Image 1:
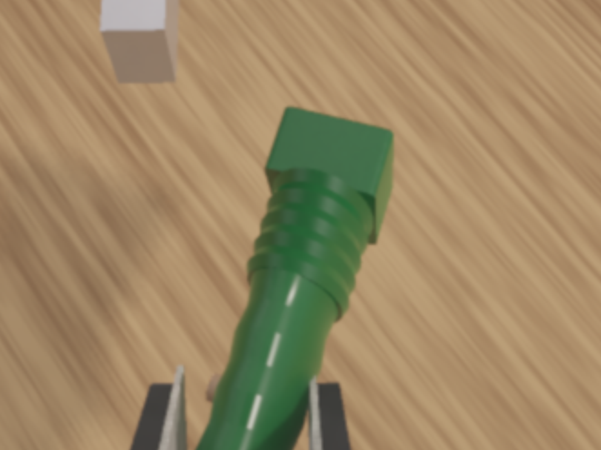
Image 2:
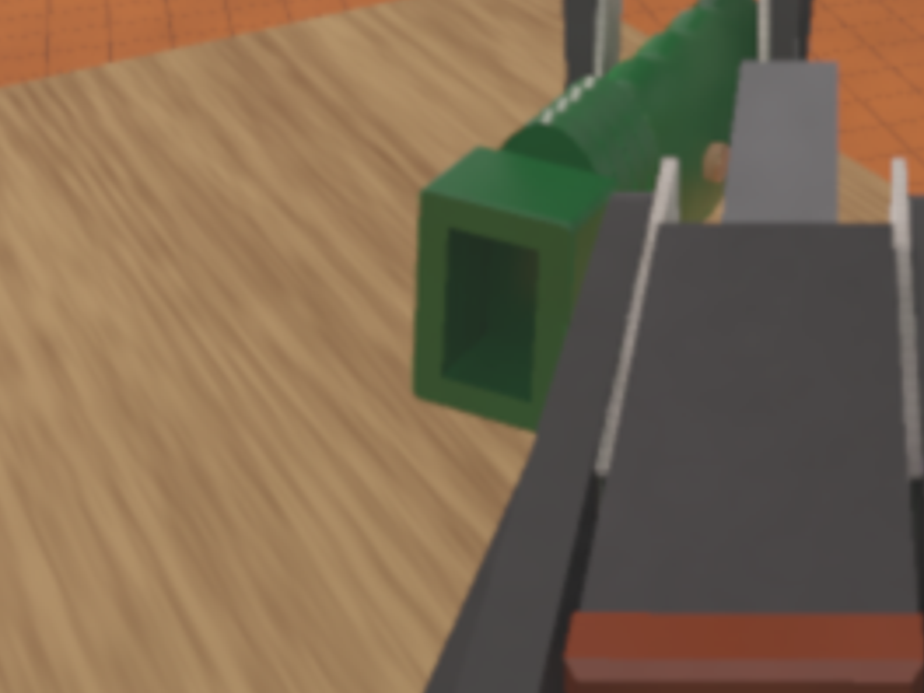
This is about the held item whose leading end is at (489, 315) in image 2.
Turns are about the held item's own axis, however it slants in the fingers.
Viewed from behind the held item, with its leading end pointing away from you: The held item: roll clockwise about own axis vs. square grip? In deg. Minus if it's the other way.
-6
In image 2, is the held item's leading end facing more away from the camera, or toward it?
toward
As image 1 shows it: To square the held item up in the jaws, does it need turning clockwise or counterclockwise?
clockwise
